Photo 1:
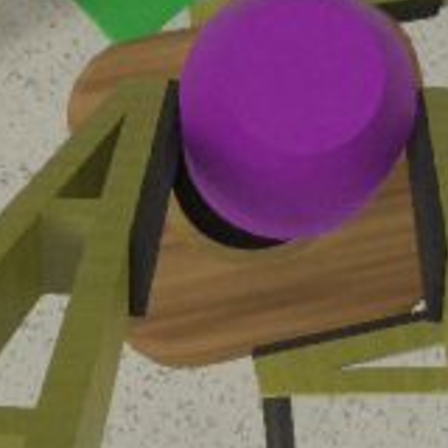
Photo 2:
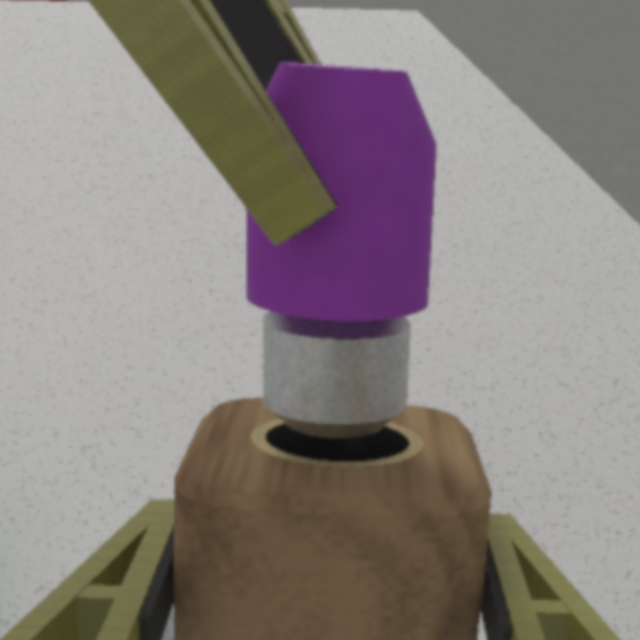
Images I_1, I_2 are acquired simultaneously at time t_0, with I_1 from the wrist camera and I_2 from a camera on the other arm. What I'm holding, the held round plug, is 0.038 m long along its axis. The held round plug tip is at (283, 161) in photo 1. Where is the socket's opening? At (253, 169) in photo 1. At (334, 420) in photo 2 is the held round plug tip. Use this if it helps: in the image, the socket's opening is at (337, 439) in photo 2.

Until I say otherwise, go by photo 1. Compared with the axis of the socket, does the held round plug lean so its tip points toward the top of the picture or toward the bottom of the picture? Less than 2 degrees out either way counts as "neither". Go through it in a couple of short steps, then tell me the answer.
Tip at (283, 161)
30 mm back along its center line: (298, 95)
If it were straight, that would be at (283, 91)
The difference has a component of 3.5 px toward the bottom of the picture
At about 11.63 px/mm, that's 3.5 / 11.63 = 0.3 mm
Its tail end leans asin(0.3 / 30) = 1° that way, so its tip points toward the top of the picture
So: neither
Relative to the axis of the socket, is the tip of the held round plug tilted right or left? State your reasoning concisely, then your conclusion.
Tip at (283, 161)
30 mm back along its center line: (298, 95)
If it were straight, that would be at (283, 91)
The difference has a component of 15.4 px right
At about 12.01 px/mm, that's 15.4 / 12.01 = 1.3 mm
Its tail end leans asin(1.3 / 30) = 2° that way, so its tip points left
So: left
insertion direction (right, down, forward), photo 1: [-0.11, 0.30, 0.95]
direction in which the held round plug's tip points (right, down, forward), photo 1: [-0.15, 0.29, 0.94]
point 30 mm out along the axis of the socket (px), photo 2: (350, 174)
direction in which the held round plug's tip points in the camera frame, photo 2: [-0.06, 0.94, 0.35]
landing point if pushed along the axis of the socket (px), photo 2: (333, 447)
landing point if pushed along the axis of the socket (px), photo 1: (282, 167)
